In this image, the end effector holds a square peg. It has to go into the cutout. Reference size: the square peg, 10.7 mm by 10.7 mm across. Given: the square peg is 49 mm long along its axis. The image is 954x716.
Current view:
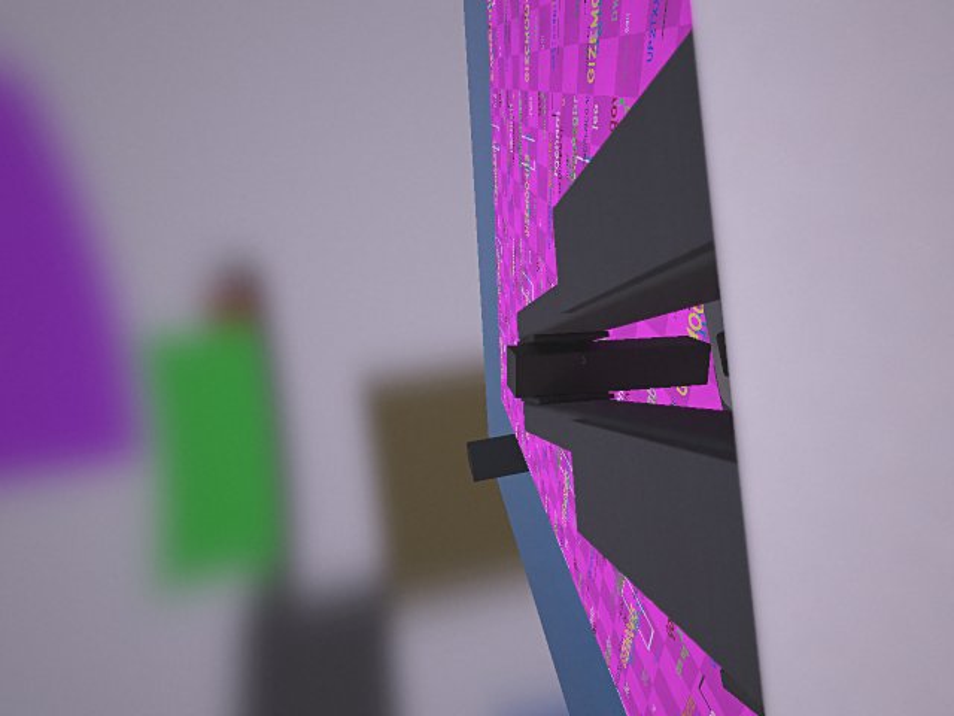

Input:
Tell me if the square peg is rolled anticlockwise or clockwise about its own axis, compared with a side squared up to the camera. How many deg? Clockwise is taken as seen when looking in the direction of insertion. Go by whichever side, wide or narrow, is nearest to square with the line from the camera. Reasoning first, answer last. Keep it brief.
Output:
Across its tip, its midline runs from [694, 379] to [698, 339]
Square to the camera, that would run from [698, 380] to [694, 338]
So it's rolled about 17° clockwise
Answer: clockwise, 17 degrees
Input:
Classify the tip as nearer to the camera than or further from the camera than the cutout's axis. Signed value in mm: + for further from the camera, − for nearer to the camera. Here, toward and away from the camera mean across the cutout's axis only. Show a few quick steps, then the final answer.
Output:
Tip at [696, 359], cutout at [734, 350]
Gap along the axis ≈ 10.1 mm
Pushed straight in, it lands at [732, 357]
Its miss has a component of 3.2 px further from the camera
Scale that way ≈ 2.62 px/mm
Offset = 3.2 / 2.62 = 1.2 mm
Answer: 1.2
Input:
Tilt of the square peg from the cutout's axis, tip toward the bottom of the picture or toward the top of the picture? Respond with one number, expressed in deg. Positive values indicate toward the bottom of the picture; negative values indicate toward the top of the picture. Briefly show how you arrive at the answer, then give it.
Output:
Tip at [696, 359]
30 mm back along its center line: [585, 366]
If it were straight, that would be at [585, 366]
The difference has a component of 0.0 px toward the top of the picture
At about 4.01 px/mm, that's 0.0 / 4.01 = 0.0 mm
Its back end leans asin(0.0 / 30) = 0° that way
Answer: 0
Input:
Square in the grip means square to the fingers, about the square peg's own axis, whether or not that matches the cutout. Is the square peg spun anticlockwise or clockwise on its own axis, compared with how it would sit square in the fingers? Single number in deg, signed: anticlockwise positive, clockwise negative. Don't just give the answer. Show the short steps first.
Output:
Across its tip, its midline runs from [694, 379] to [698, 339]
Square in the fingers, that would run from [698, 380] to [694, 338]
So it's rolled about 18° clockwise
Answer: -18
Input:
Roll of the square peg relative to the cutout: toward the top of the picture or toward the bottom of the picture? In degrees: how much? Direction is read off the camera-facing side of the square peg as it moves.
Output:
down, 26 degrees
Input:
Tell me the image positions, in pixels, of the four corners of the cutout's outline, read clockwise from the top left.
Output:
[715, 334], [745, 322], [756, 370], [724, 377]
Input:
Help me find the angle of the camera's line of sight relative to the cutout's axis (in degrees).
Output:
53 degrees
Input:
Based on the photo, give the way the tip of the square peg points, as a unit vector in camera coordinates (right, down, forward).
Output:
[0.99, -0.05, 0.14]
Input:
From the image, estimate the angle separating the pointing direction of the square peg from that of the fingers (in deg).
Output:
90 degrees
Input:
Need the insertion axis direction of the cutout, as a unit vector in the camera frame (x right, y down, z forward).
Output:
[0.99, -0.05, 0.14]
